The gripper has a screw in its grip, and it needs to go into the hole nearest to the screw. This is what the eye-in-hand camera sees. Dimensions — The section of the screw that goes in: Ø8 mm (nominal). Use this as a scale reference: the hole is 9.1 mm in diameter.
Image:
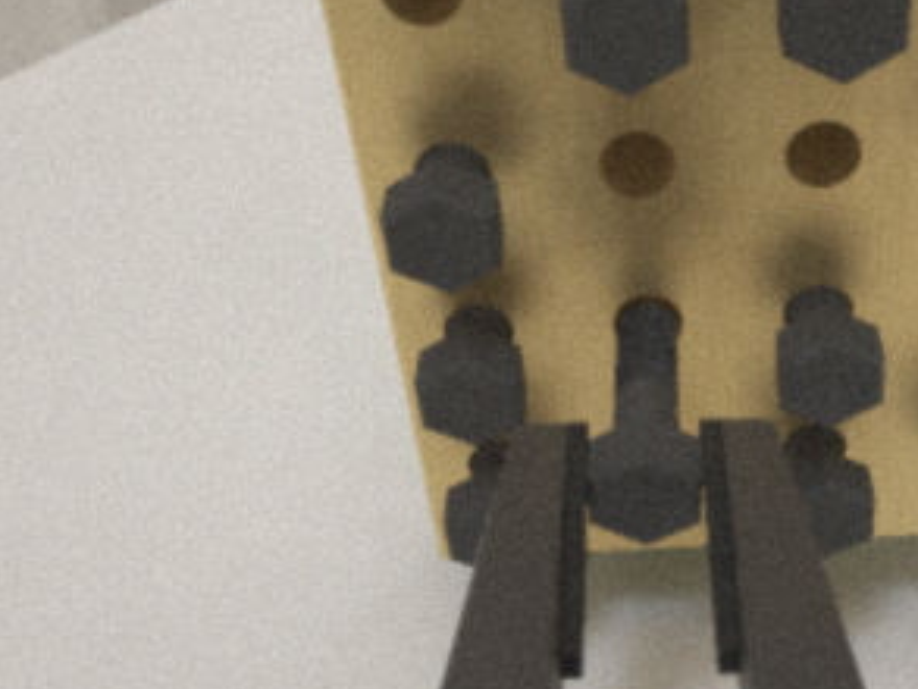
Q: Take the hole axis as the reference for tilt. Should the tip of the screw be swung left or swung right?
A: It should be swung left.
